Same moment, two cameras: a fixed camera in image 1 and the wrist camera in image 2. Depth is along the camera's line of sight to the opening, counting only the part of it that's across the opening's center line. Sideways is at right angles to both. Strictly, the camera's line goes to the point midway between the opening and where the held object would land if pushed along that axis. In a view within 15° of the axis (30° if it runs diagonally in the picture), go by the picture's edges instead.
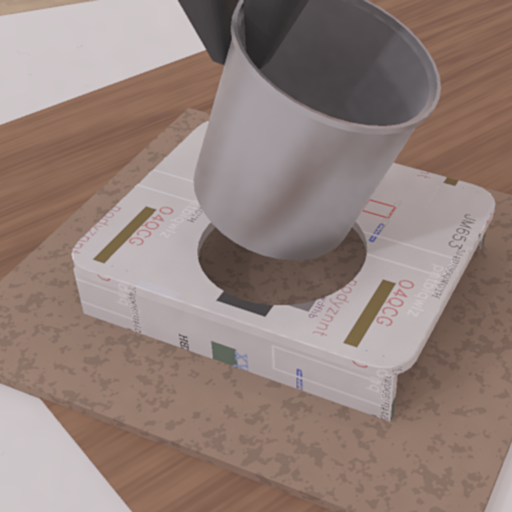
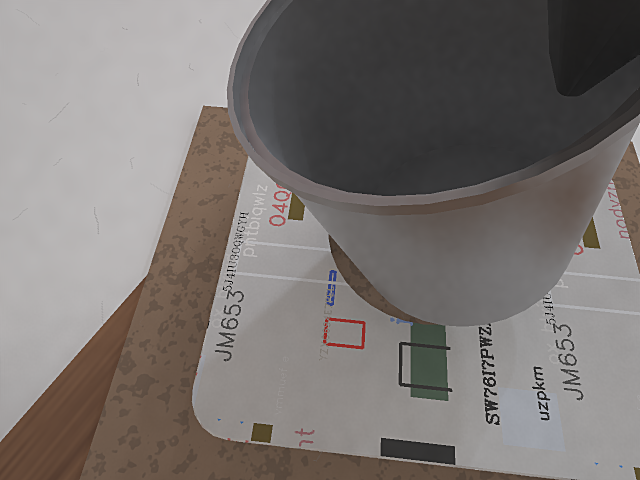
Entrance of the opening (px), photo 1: [282, 246]
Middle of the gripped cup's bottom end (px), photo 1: [274, 196]
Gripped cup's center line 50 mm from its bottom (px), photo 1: [329, 74]
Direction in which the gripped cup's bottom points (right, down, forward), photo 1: [-0.36, 0.61, 0.70]
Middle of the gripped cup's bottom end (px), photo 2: [456, 225]
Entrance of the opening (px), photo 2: [421, 233]
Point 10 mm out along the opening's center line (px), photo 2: [430, 215]
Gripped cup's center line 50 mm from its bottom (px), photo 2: [429, 65]
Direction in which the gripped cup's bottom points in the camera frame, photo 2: [0.35, 0.45, 0.82]
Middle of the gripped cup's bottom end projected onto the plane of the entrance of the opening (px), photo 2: [440, 252]
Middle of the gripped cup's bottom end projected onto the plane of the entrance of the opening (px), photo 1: [275, 232]

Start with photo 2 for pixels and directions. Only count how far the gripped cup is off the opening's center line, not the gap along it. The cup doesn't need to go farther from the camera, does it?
Yes, it does.

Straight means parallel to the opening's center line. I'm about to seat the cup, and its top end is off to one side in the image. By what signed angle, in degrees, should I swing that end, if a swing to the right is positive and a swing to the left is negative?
18°

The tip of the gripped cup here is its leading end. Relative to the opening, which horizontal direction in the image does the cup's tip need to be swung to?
Left

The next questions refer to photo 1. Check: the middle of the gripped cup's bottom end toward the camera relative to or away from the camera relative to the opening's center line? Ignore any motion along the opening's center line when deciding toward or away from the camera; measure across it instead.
Away

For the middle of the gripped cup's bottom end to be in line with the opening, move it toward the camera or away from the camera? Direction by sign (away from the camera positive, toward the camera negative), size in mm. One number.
-7.3
